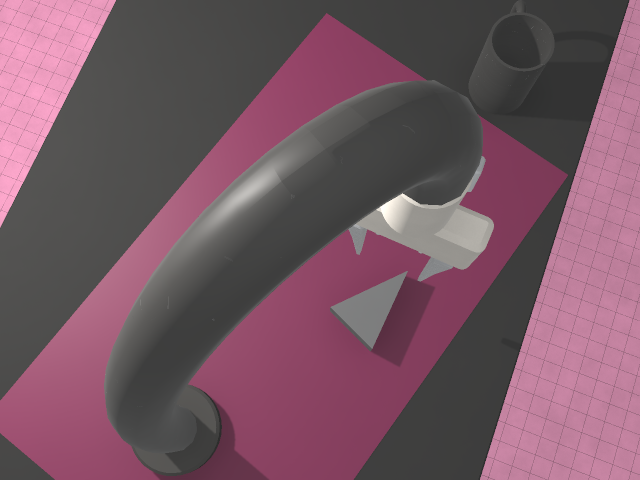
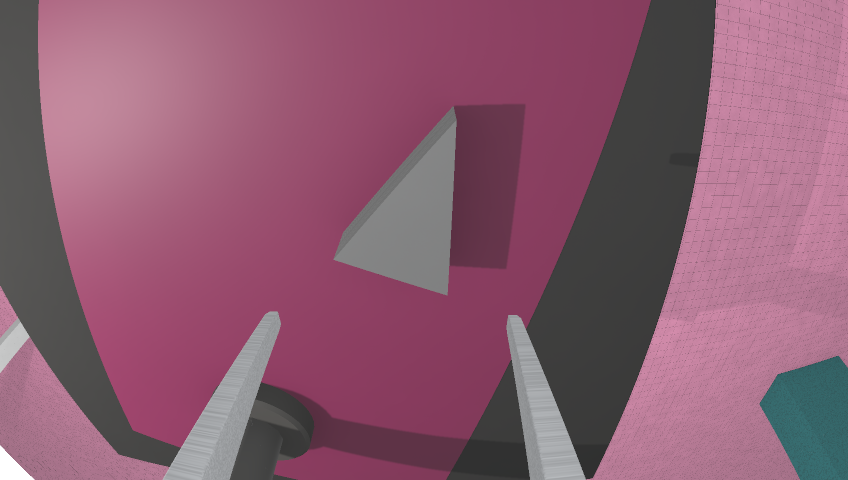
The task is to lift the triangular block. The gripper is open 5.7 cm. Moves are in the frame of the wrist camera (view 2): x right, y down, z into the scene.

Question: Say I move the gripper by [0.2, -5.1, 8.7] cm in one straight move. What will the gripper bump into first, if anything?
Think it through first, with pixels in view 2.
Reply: Path of the gripper's tip: [390, 321] to [409, 170]
Height above the table: 12.0 cm to 1.9 cm
Nothing is in the way.
Answer: Nothing

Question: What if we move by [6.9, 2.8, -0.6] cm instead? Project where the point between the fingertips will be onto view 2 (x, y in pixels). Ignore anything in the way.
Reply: [651, 417]

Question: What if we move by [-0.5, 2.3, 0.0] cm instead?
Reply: [373, 407]
